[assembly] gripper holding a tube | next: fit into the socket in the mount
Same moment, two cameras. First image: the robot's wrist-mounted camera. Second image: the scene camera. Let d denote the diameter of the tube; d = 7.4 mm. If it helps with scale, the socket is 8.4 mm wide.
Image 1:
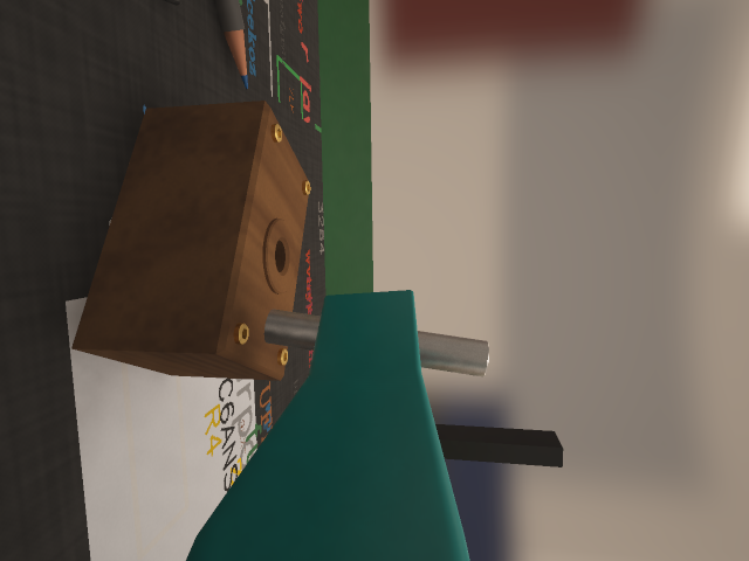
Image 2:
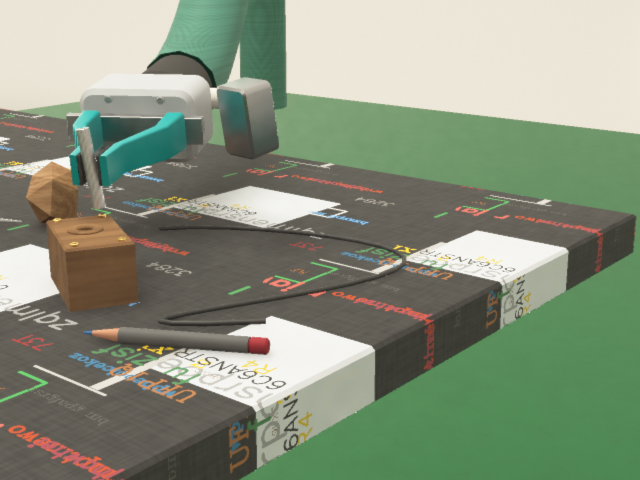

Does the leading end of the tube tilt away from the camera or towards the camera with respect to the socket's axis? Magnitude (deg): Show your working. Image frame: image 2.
If it were straight, the tube would be seen about 76° from end-on
It's seen about 80° from end-on
Its back end leans 80 - 76 = 4° away from the camera, so its leading end points towards the camera
Answer: 4 degrees towards
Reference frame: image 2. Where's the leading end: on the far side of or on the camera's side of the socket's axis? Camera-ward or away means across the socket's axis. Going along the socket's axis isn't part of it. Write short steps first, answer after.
Image 2: leading end at (99, 207), socket at (85, 228)
Image 1: leading end at (270, 326), socket at (282, 256)
Let g be the gap along the axis, d the offset away from image 2's camera, and s the offset to the right in image 2
s ≈ 8.5 mm
In image 2 it looks 11.0 mm out along the axis: 0.96 g + 0.26 d = 11.0
In image 1 it looks 14.8 mm across the axis (down is positive): 0.83 d - 0.56 s = 14.8
Solving: g = 5.1 mm, d = 23.6 mm
Answer: Far side
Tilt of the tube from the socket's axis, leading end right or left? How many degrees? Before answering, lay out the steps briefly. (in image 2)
Leading end at (99, 207)
30 mm back along its center line: (88, 155)
If it were straight, that would be at (96, 155)
The difference has a component of 7.8 px left
At about 1.83 px/mm, that's 7.8 / 1.83 = 4.3 mm
Its back end leans asin(4.3 / 30) = 8° that way, so its leading end points right
Answer: 8 degrees right
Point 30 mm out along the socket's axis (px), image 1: (397, 256)
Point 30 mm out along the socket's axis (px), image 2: (81, 174)
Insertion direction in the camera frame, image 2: [0.00, 0.96, 0.28]
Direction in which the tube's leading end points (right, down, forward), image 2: [0.16, 0.96, 0.24]
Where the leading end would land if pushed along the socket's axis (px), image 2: (100, 216)
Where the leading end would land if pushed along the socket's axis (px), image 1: (248, 325)
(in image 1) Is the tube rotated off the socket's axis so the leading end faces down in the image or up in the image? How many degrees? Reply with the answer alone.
8 degrees up
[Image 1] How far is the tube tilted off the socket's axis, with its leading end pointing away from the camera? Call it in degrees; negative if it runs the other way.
-5
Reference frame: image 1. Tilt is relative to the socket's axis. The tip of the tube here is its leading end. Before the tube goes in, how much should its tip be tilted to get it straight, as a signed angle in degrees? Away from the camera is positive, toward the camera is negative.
+5°
